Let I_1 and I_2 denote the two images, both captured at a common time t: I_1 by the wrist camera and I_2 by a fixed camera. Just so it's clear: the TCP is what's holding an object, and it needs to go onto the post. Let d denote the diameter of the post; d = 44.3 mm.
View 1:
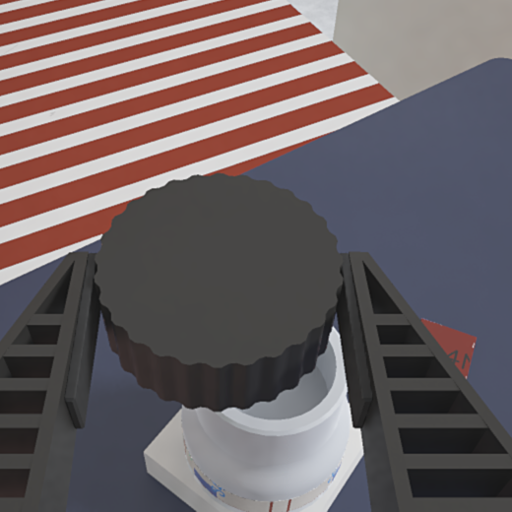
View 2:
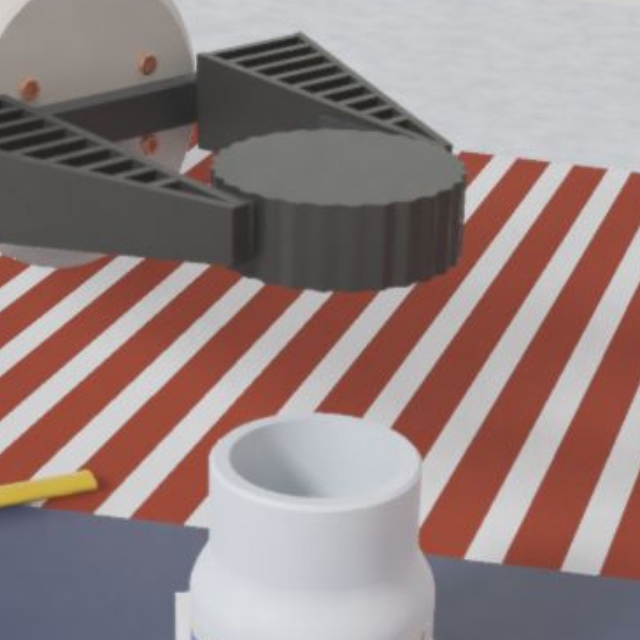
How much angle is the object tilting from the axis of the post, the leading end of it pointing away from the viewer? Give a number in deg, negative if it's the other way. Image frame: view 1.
+1
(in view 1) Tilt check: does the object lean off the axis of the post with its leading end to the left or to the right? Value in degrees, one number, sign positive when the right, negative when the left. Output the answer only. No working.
0
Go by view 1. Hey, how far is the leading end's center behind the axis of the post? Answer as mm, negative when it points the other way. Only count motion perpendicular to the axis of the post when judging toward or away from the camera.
-11.3
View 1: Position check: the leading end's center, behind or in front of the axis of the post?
in front
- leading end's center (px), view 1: (218, 306)
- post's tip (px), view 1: (271, 359)
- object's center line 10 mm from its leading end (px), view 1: (218, 279)
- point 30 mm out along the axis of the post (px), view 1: (278, 295)
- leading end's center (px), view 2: (336, 247)
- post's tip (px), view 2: (316, 457)
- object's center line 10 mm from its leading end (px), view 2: (337, 200)
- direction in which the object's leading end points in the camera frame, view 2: [-0.02, 0.87, 0.49]
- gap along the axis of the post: 39.2 mm
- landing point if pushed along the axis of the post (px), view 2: (331, 420)
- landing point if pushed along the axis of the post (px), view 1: (218, 392)
